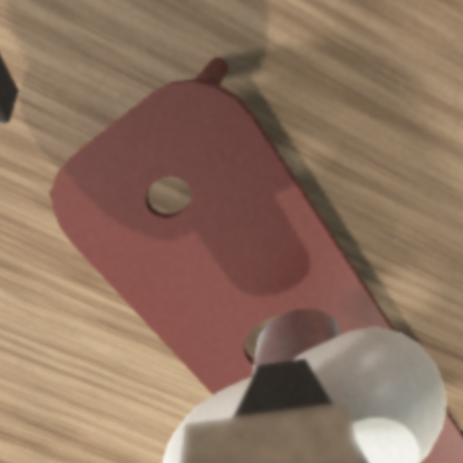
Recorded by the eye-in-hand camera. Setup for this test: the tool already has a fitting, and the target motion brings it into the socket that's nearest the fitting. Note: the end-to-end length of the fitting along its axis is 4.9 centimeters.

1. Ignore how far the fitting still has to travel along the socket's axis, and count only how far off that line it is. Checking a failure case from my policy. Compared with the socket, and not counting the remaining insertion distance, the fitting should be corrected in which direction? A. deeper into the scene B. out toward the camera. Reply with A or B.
A
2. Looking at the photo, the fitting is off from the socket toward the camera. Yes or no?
Yes
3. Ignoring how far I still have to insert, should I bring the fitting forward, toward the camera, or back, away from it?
I should bring it back.
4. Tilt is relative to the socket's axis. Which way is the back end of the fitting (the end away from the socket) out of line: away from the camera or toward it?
Toward it
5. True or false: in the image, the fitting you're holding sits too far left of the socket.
False
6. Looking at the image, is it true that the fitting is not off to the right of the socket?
No
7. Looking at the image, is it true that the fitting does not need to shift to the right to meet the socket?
Yes
